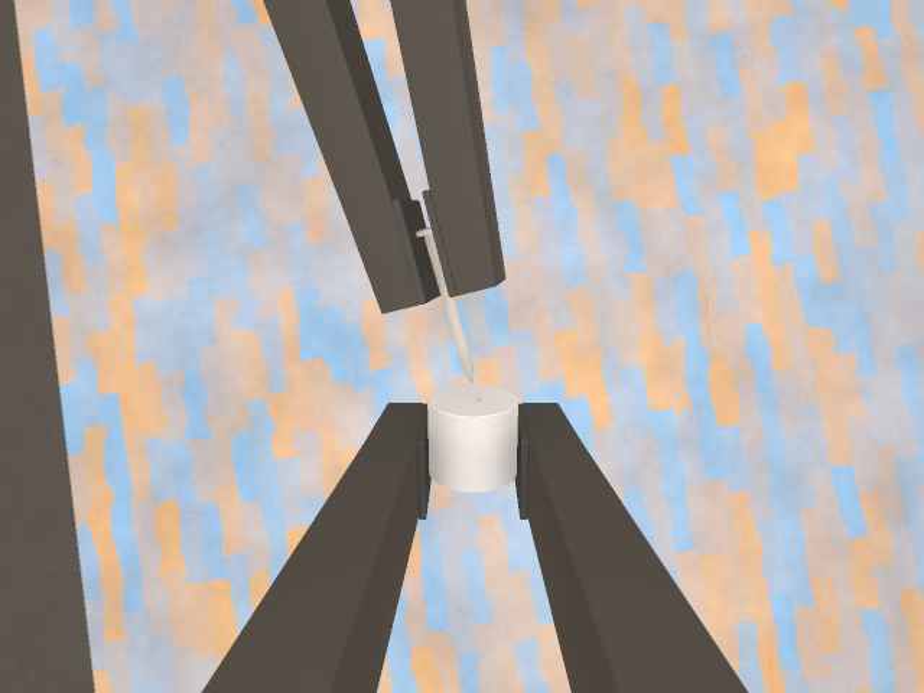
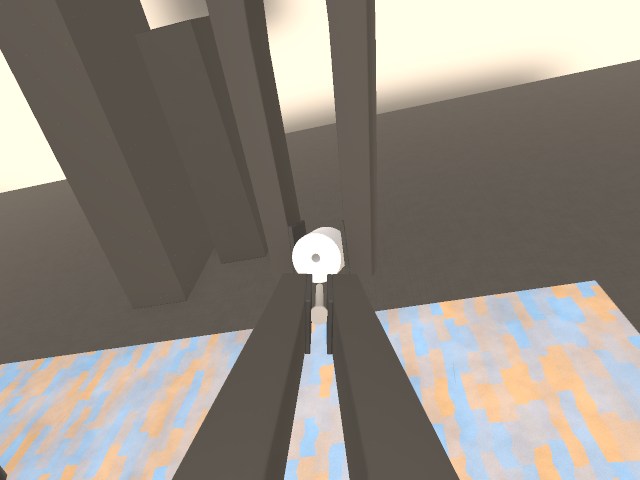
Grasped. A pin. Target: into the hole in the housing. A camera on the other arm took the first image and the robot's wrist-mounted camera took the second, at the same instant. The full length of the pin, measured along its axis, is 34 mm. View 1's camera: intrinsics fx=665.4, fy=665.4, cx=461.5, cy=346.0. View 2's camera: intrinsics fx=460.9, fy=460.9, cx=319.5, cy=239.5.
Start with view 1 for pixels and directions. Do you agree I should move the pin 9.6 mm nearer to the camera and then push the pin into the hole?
No. Tilt the pin's back end 15° to the right, pivoting on its tip. Then make that move, and slide it straight in.
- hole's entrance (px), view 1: [473, 399]
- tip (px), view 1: [472, 382]
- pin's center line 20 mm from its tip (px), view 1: [447, 294]
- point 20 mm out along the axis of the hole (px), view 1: [473, 302]
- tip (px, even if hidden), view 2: [319, 284]
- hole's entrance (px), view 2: [315, 258]
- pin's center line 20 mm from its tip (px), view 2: [319, 300]
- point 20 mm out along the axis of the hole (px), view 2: [298, 271]
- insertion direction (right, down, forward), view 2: [0.27, -0.18, 0.95]
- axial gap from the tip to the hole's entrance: 0.2 mm
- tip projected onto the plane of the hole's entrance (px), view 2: [319, 283]
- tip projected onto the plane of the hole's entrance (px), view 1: [472, 383]
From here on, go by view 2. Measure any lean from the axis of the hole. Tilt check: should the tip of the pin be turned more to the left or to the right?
right
